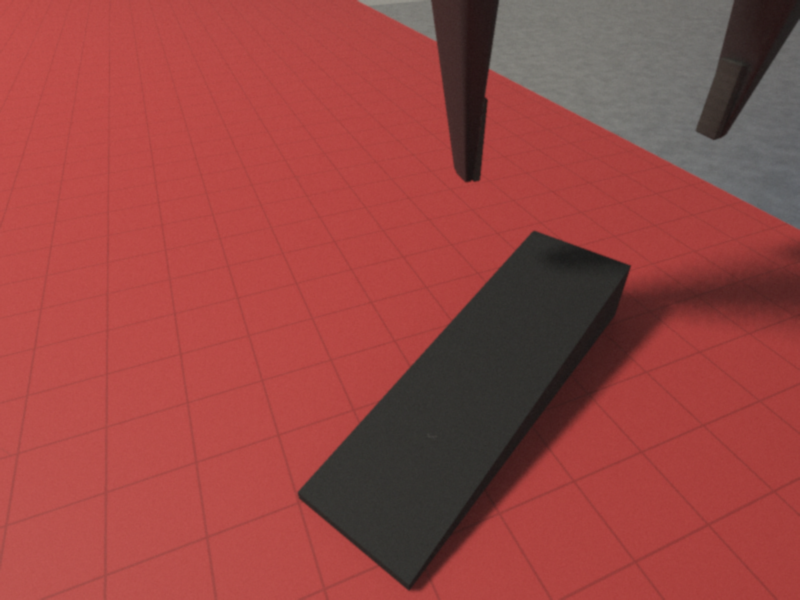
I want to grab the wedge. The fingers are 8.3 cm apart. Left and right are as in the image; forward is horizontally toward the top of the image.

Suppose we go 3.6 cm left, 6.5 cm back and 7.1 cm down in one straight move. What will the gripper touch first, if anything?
The wedge
